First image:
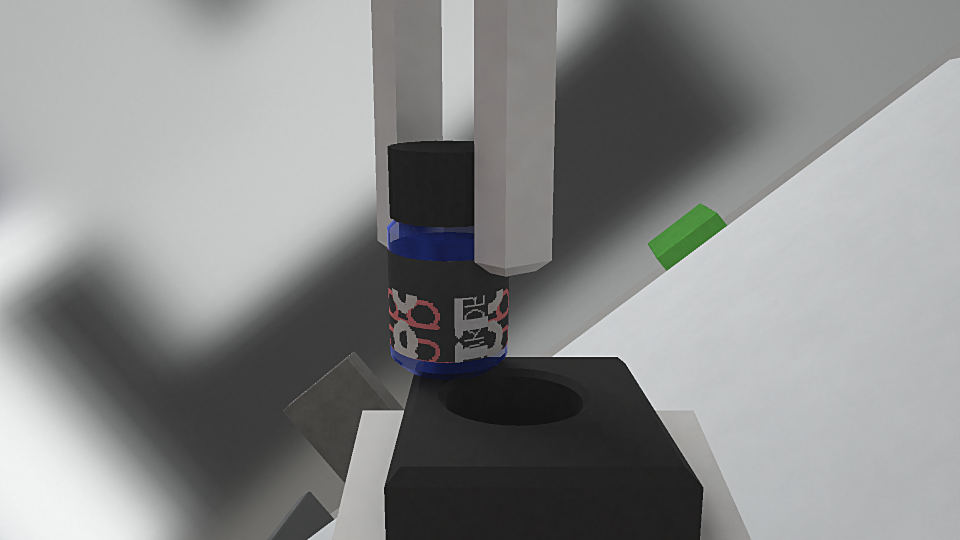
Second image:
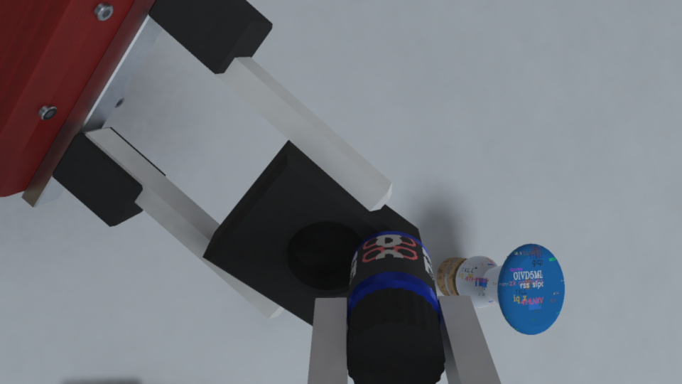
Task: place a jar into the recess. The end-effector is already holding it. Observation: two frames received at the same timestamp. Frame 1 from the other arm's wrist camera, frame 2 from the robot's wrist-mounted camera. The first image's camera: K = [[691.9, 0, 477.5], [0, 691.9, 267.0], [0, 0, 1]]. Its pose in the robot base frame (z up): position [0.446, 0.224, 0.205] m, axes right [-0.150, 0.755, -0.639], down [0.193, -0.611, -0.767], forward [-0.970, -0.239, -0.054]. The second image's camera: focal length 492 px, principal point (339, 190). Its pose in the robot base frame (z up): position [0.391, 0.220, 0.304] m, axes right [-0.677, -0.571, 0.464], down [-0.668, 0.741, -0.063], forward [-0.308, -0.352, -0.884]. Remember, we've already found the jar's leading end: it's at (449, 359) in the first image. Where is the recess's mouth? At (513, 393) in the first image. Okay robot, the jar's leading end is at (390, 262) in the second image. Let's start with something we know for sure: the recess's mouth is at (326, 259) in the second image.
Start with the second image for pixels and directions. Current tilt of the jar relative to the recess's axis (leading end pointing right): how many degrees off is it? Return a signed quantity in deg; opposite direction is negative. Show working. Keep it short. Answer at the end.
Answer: Leading end at (390, 262)
30 mm back along its center line: (393, 332)
If it were straight, that would be at (401, 337)
The difference has a component of 7.9 px left
At about 4.5 px/mm, that's 7.9 / 4.5 = 1.8 mm
Its tail end leans asin(1.8 / 30) = 3° that way, so its leading end points right
Answer: +3

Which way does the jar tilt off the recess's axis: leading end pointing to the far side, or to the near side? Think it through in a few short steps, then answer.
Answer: Leading end at (390, 262)
30 mm back along its center line: (393, 332)
If it were straight, that would be at (401, 337)
The difference has a component of 4.8 px to the near side
At about 3.48 px/mm, that's 4.8 / 3.48 = 1.4 mm
Its tail end leans asin(1.4 / 30) = 3° that way, so its leading end points to the far side
Answer: Far side

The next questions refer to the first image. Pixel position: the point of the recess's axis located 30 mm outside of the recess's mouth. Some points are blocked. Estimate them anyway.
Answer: (515, 214)

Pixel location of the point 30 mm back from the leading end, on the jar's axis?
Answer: (448, 200)

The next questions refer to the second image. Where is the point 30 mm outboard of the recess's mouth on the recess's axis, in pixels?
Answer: (321, 333)

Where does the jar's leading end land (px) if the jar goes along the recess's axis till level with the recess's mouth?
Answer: (390, 259)

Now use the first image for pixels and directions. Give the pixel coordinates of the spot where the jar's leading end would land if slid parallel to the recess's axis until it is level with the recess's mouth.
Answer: (449, 365)

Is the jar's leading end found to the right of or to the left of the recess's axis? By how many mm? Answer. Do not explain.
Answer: Left, 11.3 mm
